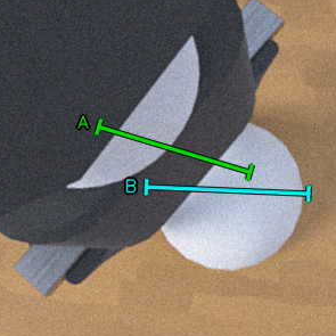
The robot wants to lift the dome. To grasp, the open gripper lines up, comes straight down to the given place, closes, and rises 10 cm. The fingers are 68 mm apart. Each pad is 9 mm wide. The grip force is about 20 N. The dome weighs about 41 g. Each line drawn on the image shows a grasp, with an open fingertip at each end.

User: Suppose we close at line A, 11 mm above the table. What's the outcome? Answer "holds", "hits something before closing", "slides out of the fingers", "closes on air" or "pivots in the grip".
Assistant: hits something before closing
